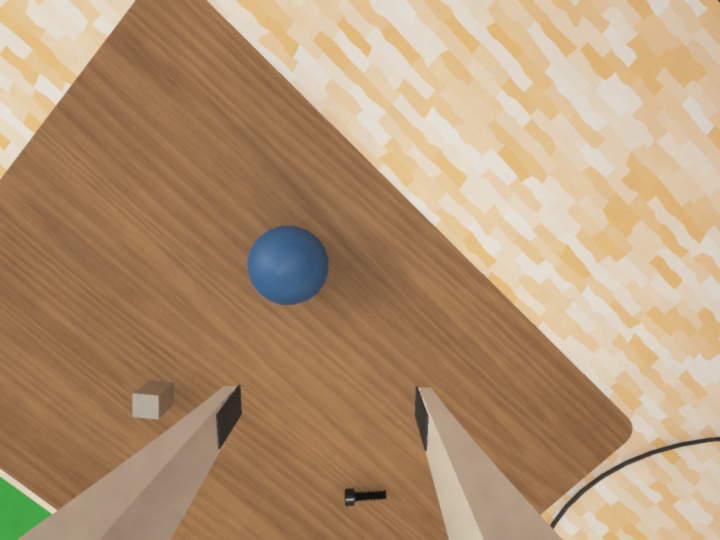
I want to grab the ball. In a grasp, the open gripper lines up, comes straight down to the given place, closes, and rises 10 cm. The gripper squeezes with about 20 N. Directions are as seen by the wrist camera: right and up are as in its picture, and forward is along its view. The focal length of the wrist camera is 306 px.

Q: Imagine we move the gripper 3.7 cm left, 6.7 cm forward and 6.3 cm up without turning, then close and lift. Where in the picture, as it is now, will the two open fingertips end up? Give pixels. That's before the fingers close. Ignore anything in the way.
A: (225, 266) and (343, 267)

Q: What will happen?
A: It's held firmly, and lifts cleanly.

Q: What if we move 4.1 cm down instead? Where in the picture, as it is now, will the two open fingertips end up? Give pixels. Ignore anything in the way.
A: (241, 487) and (415, 488)

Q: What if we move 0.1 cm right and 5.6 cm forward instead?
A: (276, 362) and (400, 363)
